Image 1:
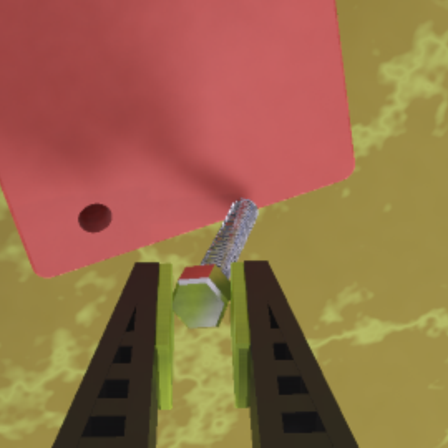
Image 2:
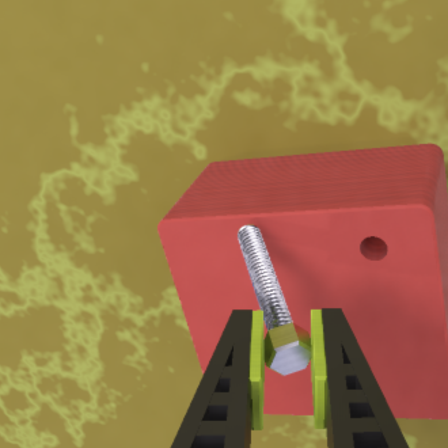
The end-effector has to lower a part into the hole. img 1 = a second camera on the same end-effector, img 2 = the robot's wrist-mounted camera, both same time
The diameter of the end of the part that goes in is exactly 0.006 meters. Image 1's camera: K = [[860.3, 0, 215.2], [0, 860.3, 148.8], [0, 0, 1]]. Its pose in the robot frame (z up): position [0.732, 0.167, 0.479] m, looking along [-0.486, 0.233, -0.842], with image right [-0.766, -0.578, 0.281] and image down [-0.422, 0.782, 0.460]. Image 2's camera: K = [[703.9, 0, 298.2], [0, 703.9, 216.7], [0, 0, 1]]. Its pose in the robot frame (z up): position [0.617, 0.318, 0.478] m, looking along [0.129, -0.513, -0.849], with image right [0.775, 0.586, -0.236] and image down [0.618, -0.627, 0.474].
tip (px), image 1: (245,210)
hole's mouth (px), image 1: (95,218)
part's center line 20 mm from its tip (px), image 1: (225,249)
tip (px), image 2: (248,232)
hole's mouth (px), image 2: (373,248)
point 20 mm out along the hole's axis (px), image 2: (360,294)
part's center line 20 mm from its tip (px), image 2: (266,286)
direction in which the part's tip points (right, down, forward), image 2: [-0.27, -0.61, 0.75]
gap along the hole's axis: 3.0 mm
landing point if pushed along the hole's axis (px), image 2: (251,227)
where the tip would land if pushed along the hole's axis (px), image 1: (240,203)
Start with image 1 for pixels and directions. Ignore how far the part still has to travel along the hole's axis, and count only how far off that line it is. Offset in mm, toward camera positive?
-12.1 mm
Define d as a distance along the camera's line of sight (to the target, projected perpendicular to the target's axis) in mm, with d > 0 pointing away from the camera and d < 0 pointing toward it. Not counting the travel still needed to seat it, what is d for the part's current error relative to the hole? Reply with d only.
12.1
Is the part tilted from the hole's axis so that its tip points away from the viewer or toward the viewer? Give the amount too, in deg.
20 degrees away
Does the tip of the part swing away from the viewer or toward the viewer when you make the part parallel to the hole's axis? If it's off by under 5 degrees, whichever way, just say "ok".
toward
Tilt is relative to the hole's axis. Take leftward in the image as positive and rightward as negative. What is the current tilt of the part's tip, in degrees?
-24°
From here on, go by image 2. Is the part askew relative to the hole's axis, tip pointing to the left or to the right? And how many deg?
31 degrees left
